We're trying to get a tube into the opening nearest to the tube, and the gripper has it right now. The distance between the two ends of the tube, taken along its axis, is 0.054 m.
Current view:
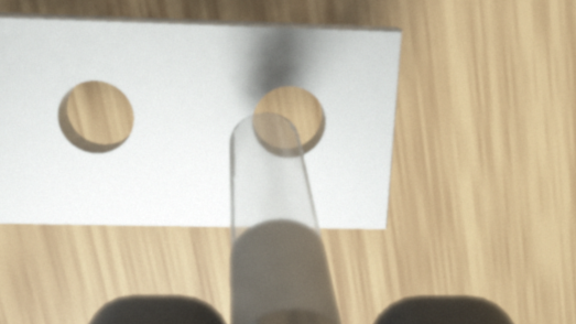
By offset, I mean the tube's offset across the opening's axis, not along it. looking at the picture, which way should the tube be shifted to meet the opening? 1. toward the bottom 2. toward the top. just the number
2

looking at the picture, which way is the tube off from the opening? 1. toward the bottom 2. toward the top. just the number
1

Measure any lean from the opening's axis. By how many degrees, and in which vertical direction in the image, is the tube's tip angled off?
14° up

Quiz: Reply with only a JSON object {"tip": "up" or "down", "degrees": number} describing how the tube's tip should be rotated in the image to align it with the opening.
{"tip": "down", "degrees": 14}

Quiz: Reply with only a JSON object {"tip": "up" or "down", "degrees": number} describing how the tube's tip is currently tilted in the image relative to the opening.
{"tip": "up", "degrees": 14}

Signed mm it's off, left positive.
4.2 mm

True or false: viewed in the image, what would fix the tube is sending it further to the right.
True
